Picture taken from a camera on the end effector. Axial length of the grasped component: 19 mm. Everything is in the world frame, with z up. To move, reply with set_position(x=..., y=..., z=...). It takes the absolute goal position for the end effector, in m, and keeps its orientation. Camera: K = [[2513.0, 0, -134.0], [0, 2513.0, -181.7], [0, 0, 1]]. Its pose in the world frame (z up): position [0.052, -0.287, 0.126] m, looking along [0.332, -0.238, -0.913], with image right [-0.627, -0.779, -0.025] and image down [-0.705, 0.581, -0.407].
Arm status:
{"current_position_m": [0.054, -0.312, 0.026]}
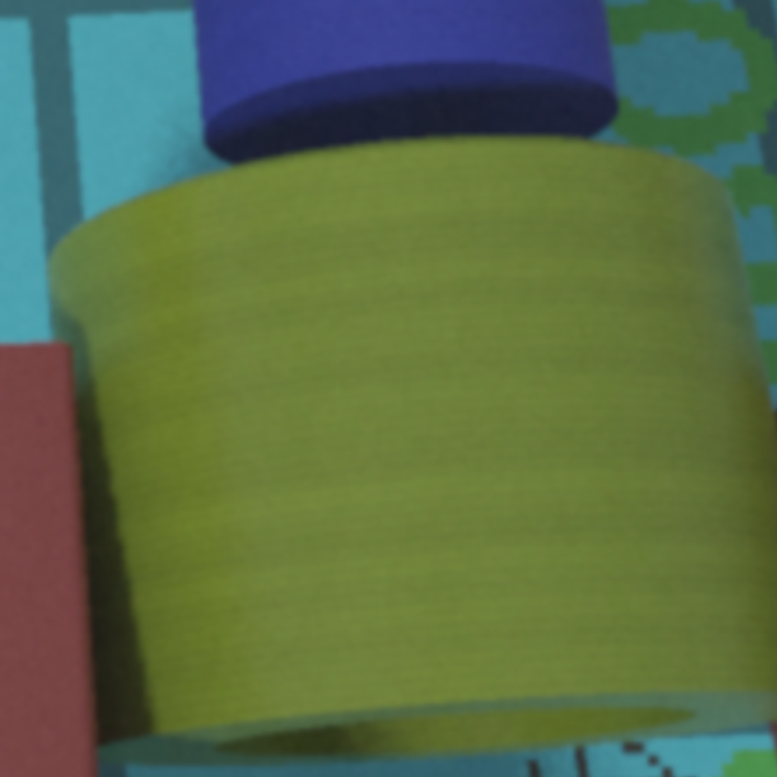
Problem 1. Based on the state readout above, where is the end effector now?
[0.054, -0.312, 0.026]
